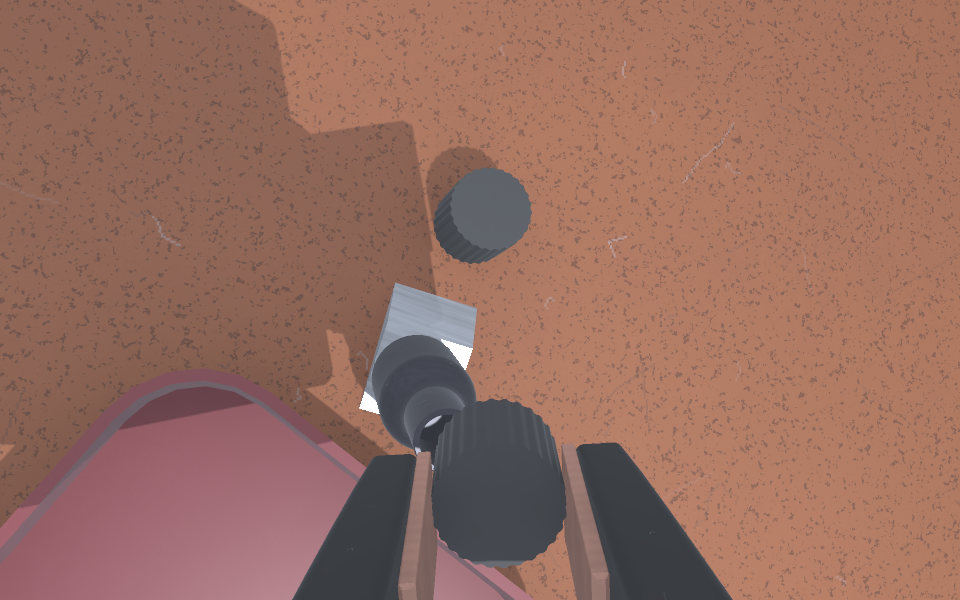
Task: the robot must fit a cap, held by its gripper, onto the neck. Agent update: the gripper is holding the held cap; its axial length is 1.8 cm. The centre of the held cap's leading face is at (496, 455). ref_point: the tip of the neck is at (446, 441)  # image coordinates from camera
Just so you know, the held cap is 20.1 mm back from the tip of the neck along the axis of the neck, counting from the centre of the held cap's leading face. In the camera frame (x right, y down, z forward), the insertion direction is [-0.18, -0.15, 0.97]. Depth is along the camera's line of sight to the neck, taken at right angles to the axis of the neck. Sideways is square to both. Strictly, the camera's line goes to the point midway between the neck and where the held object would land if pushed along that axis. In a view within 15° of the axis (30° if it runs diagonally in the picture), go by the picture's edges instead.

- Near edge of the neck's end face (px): (431, 413)
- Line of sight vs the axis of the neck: 19°
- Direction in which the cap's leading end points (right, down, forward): [-0.01, -0.24, 0.97]
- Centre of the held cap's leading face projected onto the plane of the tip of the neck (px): (474, 421)
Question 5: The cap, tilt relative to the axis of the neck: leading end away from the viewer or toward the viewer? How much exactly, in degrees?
0°
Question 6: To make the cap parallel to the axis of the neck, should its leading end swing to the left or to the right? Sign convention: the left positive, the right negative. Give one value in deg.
11
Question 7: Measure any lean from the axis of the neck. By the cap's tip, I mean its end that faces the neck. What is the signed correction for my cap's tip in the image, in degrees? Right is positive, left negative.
-11°
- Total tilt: 11°
